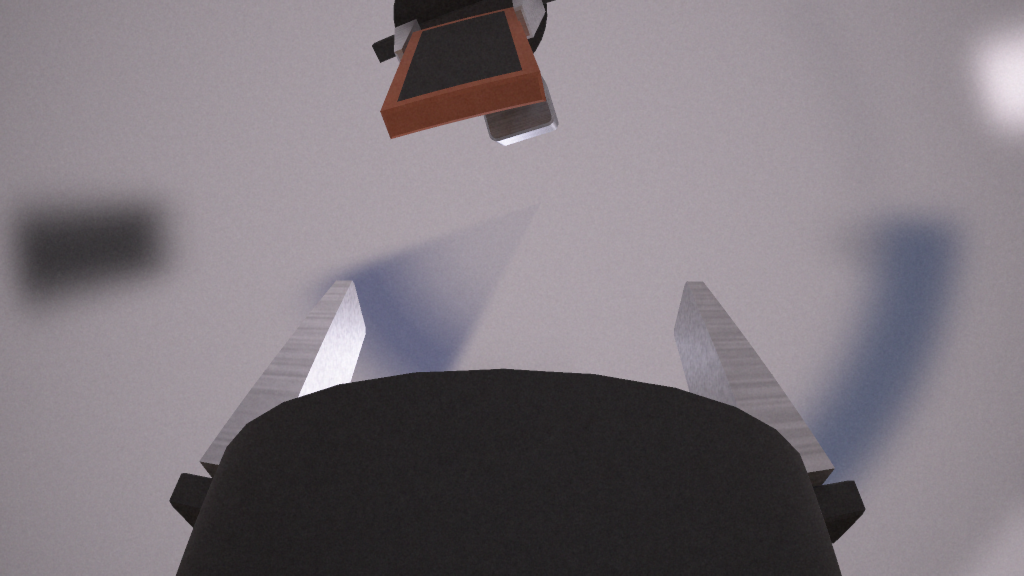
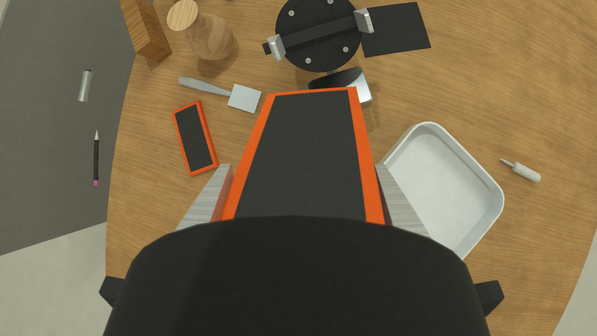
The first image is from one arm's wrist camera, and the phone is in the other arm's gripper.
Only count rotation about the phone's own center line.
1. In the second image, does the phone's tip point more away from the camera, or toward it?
away

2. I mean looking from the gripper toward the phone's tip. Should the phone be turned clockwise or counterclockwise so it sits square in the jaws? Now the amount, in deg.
clockwise, 7 degrees

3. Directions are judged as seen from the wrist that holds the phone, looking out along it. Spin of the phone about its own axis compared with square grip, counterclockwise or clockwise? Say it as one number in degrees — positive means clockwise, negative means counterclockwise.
-7
